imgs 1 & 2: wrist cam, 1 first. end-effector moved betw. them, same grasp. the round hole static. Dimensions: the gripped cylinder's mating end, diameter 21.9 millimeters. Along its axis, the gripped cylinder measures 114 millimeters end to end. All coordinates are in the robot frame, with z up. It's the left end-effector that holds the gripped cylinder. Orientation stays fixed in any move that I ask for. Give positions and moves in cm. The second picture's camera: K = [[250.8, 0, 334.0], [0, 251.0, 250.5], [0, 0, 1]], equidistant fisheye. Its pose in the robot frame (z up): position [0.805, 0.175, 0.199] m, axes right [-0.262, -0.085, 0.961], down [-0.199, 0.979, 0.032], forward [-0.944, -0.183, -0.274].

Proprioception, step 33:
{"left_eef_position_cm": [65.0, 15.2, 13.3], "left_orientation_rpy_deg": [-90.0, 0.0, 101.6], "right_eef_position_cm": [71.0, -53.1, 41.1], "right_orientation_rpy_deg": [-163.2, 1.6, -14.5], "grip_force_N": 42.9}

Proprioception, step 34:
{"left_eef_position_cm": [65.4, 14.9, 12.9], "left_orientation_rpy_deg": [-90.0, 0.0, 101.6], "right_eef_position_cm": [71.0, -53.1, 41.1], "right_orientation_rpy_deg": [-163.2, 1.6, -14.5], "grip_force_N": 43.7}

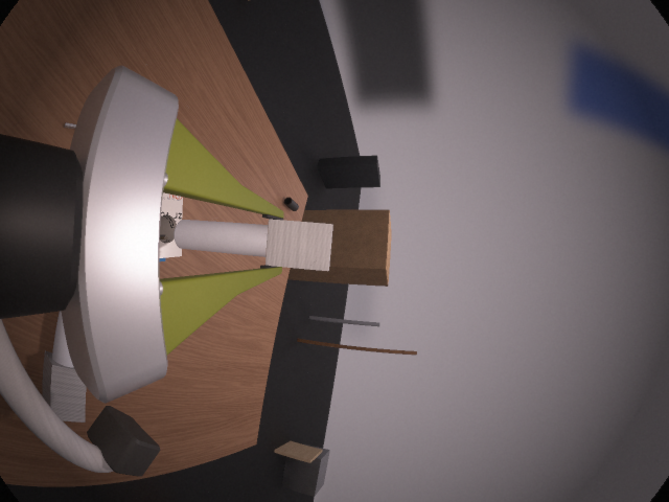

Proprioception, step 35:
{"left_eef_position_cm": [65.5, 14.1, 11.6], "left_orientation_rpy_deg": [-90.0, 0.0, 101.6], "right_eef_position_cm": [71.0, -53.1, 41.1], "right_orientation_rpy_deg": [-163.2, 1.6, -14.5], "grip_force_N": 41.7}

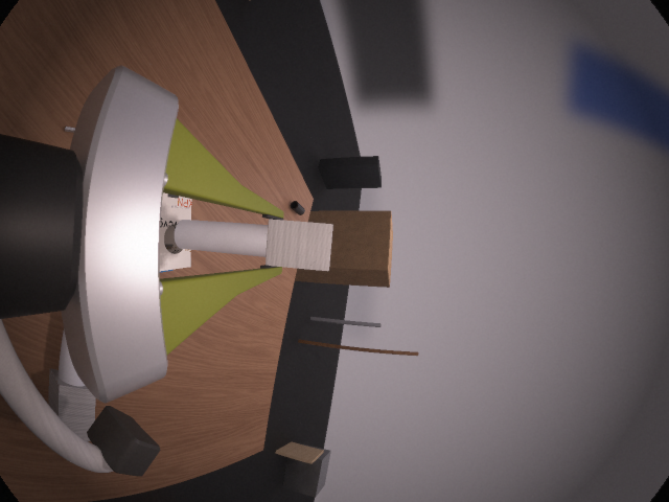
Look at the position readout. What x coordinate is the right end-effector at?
71.0
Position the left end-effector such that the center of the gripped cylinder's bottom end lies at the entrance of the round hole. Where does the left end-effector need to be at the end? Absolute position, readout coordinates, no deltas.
[65.7, 14.5, 11.3]
